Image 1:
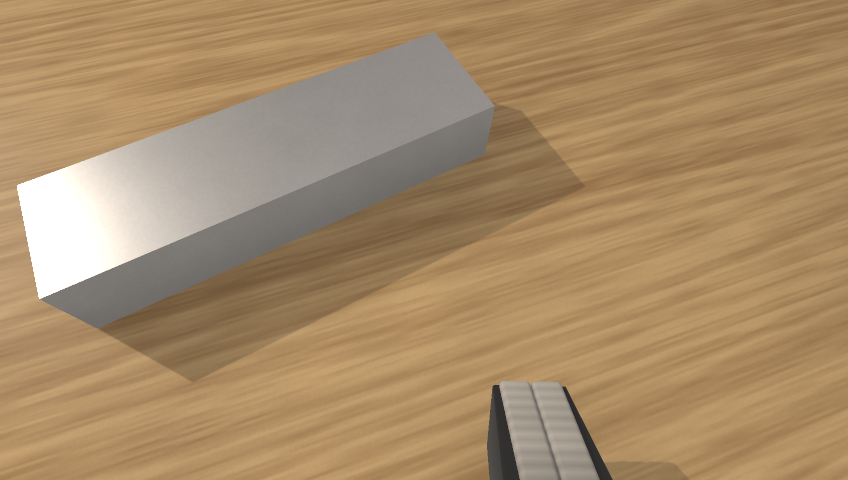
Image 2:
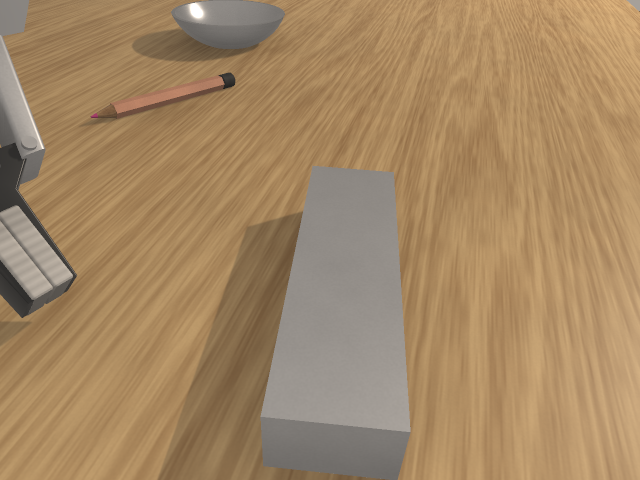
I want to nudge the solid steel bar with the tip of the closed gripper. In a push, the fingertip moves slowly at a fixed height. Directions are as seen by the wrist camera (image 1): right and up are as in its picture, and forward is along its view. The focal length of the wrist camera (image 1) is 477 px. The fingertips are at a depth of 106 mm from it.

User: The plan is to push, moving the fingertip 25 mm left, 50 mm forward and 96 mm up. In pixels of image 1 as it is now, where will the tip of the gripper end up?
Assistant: (415, 66)

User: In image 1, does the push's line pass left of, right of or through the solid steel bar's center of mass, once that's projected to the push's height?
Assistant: Right of it

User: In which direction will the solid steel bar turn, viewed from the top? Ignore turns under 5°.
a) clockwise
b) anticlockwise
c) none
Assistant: b

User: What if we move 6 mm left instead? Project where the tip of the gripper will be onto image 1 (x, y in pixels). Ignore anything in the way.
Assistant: (500, 417)

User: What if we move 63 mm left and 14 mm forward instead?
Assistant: (262, 397)

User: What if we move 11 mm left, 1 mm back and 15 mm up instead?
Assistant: (475, 353)
